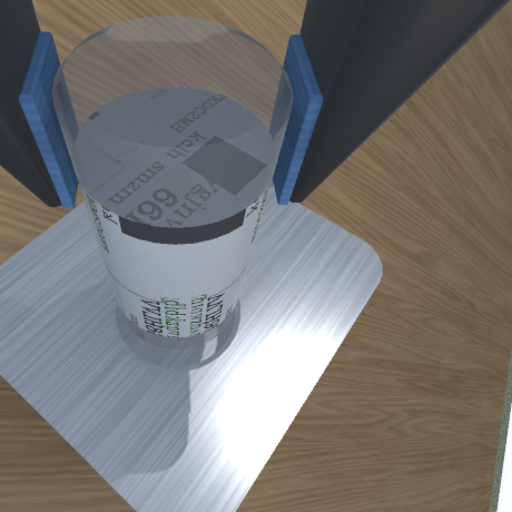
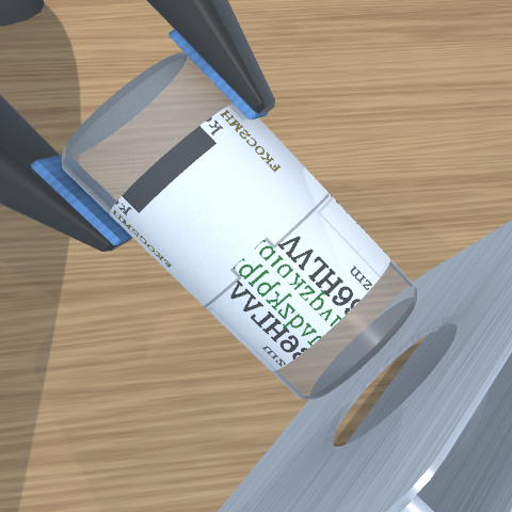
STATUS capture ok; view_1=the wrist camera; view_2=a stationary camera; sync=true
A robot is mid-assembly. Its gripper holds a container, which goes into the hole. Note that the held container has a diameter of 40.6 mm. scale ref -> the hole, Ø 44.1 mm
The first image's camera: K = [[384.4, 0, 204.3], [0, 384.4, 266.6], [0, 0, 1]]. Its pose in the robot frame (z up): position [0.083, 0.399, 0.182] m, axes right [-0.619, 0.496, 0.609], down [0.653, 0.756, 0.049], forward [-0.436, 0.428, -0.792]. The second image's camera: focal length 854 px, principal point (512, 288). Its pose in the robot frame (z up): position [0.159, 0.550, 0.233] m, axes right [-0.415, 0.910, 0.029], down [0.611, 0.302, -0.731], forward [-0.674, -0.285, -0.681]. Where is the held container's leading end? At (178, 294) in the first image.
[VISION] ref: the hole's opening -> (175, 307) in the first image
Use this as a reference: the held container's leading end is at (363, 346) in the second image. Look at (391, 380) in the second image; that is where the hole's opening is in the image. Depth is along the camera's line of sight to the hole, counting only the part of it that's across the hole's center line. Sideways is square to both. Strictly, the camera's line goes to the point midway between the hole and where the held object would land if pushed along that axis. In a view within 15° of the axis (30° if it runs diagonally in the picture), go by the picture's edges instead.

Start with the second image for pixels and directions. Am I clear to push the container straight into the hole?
Yes. It's lined up and straight, so guide it straight in.
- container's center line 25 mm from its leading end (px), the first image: (177, 253)
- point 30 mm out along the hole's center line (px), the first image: (174, 264)
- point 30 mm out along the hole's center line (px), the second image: (309, 297)
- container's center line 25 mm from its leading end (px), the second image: (294, 275)
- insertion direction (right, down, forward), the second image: [0.65, 0.72, 0.25]
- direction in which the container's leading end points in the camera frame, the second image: [0.65, 0.72, 0.25]
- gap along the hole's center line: 11.7 mm
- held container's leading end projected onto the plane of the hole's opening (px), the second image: (394, 378)
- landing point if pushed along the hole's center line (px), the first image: (178, 309)
